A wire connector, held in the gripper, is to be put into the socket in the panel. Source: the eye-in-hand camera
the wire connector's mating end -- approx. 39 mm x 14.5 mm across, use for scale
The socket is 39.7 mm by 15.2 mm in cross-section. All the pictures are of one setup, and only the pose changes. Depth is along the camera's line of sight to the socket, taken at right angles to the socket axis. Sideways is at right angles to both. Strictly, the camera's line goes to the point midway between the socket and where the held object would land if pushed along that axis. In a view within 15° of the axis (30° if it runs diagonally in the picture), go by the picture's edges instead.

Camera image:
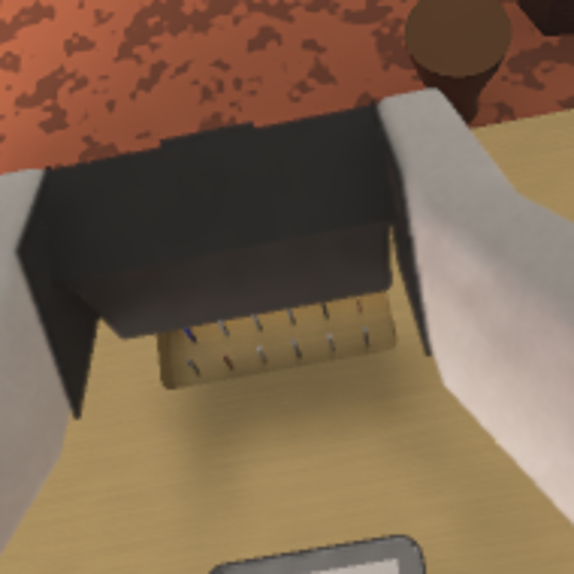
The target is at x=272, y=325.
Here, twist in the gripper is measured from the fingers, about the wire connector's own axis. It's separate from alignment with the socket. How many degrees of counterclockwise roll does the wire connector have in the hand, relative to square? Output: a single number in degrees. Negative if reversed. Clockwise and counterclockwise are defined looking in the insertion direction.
0.0
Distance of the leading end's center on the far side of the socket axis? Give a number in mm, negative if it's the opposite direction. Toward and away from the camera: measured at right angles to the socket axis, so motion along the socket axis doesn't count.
0
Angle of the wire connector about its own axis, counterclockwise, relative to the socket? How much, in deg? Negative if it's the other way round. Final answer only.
0.0
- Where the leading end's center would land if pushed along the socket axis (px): x=272, y=325

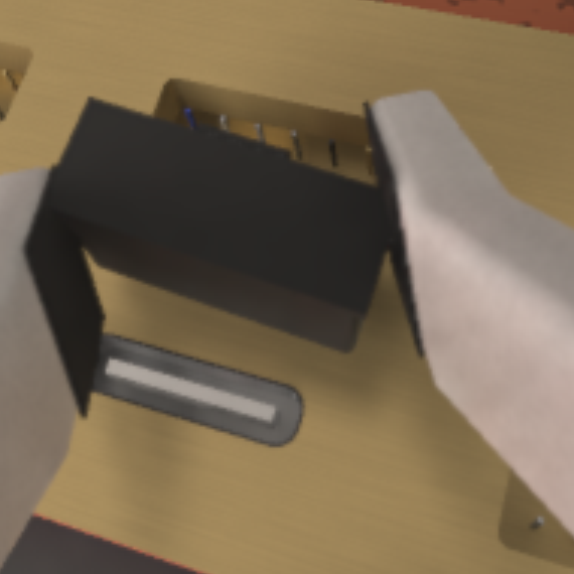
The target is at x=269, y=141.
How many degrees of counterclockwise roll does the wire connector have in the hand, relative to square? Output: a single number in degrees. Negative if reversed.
-29.0
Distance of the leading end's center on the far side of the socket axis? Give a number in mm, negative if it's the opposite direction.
-19
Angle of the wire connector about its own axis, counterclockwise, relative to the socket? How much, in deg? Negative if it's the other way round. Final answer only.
-2.8
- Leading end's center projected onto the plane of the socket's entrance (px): x=241, y=272

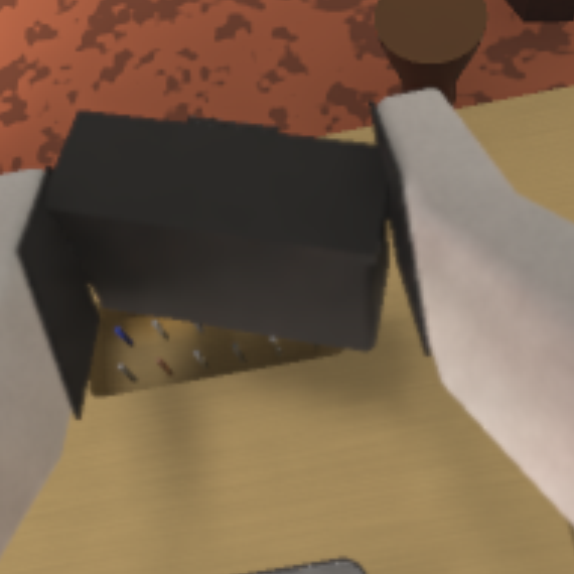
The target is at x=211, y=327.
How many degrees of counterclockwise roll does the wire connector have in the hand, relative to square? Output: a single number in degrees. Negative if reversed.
-20.3
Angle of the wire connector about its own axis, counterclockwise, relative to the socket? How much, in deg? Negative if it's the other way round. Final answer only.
-20.5
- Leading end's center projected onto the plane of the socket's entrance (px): x=258, y=315

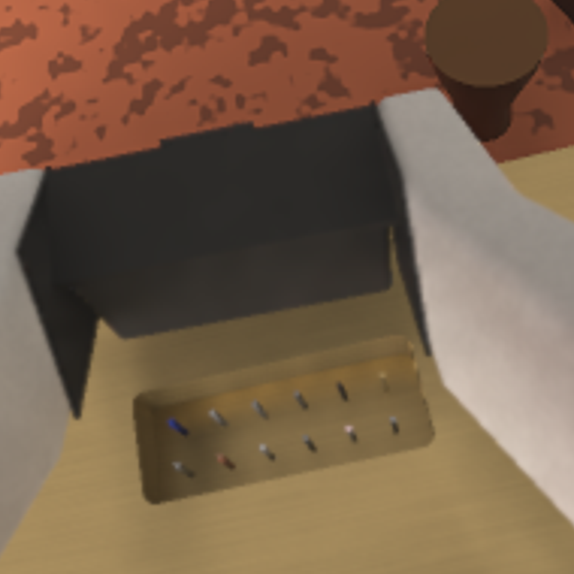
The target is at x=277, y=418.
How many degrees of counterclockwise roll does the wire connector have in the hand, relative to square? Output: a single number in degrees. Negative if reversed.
0.0
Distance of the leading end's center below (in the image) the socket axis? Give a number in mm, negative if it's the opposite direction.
-20
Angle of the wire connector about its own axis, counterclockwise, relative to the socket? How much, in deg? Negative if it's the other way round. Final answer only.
-1.7
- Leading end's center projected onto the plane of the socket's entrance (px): x=252, y=276

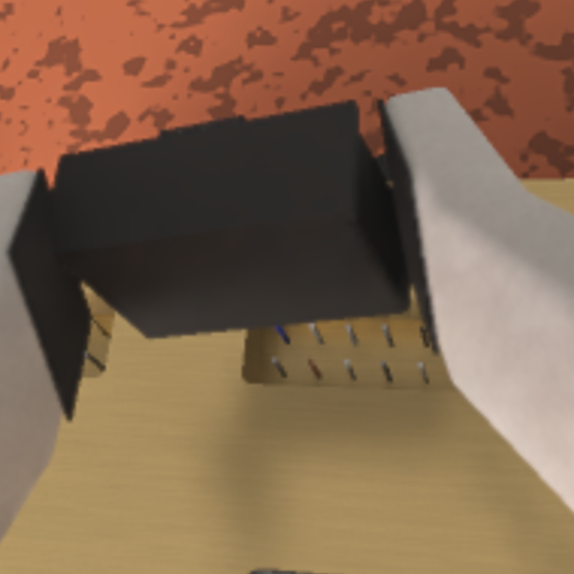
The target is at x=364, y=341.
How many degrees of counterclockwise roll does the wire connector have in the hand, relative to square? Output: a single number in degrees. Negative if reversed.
-12.2
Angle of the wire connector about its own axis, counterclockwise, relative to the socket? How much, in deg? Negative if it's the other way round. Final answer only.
3.1
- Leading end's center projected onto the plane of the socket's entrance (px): x=313, y=346

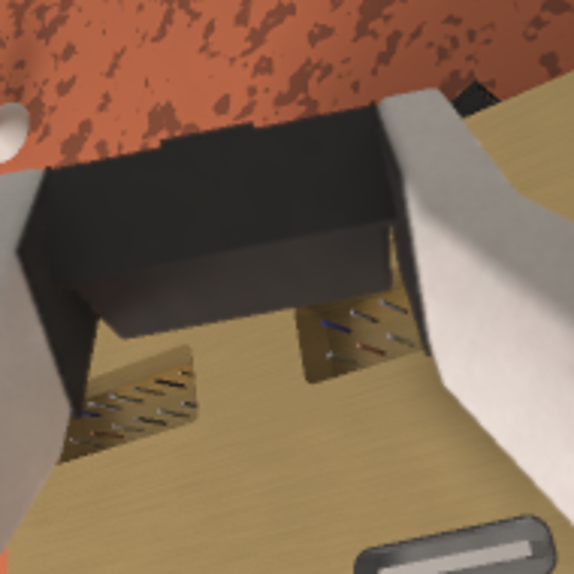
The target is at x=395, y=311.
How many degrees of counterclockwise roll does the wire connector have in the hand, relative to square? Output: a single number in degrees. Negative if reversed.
0.0
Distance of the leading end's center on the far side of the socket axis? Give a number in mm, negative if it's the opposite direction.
2
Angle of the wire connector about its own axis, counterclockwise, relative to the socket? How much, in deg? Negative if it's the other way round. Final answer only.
0.5
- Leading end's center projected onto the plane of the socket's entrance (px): x=381, y=317

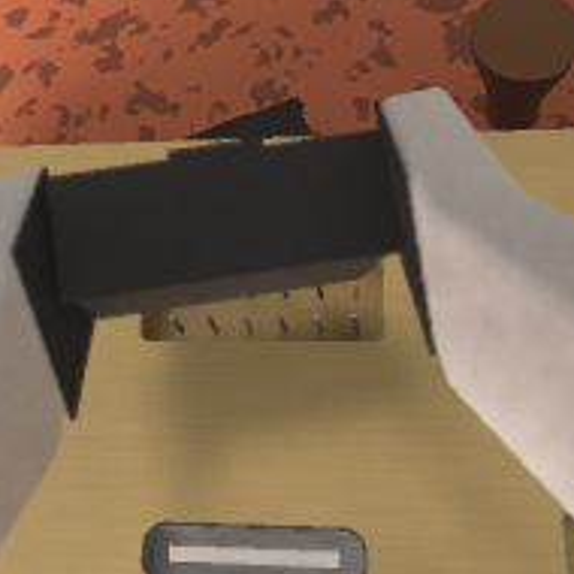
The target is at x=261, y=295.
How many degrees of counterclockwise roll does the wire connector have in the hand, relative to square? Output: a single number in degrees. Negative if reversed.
-0.9
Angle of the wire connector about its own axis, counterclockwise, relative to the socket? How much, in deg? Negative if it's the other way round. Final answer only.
10.7
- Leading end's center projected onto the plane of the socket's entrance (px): x=247, y=298

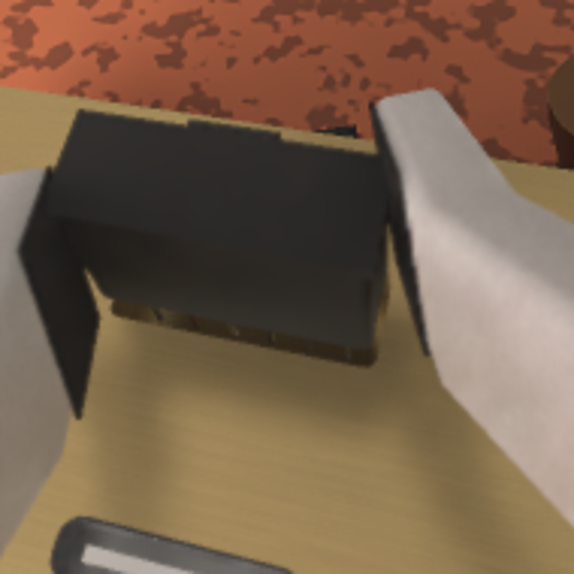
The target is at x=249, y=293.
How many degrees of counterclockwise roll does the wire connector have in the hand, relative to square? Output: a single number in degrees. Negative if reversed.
-22.0
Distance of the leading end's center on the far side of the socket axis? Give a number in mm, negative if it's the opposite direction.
0
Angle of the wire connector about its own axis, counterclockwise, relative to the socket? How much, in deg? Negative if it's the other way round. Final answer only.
0.0
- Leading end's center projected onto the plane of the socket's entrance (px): x=248, y=294
